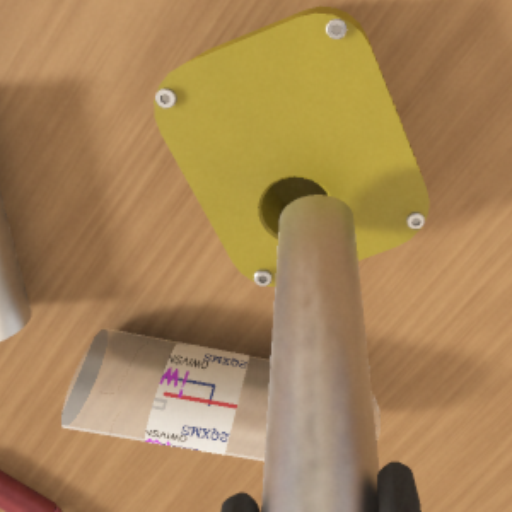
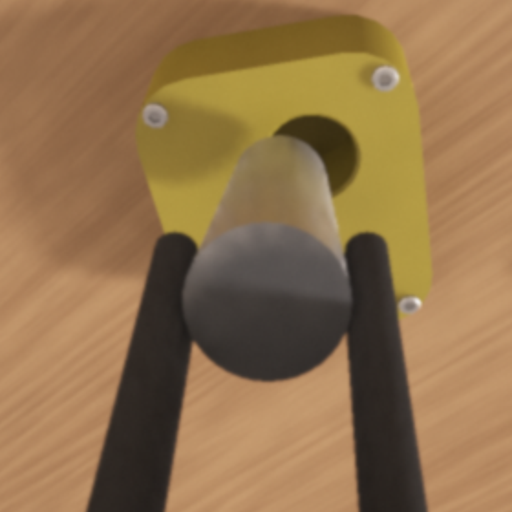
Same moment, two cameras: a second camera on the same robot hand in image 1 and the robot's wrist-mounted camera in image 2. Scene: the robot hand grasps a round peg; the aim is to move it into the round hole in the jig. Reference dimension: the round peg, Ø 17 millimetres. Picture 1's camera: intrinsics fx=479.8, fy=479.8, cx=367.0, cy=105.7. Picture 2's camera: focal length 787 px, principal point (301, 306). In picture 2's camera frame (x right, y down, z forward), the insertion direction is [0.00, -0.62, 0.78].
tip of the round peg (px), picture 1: (316, 221)
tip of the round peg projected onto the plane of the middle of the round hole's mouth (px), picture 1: (318, 204)
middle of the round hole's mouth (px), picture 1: (296, 210)
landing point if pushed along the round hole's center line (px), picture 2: (280, 161)
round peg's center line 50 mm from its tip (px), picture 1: (322, 484)
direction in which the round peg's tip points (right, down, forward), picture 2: [-0.01, -0.33, 0.94]
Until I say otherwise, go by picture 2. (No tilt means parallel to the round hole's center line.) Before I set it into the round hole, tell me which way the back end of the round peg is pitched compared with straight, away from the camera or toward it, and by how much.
Toward the camera by 19°
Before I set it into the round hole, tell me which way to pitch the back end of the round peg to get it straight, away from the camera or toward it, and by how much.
Away from the camera by 19°
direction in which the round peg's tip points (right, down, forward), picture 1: [-0.10, -0.57, 0.81]
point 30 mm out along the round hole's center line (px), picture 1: (280, 288)
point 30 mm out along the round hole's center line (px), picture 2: (313, 248)
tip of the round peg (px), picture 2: (279, 183)
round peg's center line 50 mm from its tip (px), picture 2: (272, 258)
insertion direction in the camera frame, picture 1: [-0.04, -0.28, 0.96]
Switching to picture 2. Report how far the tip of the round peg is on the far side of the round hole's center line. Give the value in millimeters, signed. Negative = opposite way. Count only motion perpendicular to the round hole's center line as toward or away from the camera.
0
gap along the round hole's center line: 8 mm
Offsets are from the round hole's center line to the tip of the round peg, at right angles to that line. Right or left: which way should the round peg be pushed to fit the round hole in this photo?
It should be pushed to the right.
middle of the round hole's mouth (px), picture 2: (311, 159)
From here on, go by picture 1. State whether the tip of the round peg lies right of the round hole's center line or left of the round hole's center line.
right
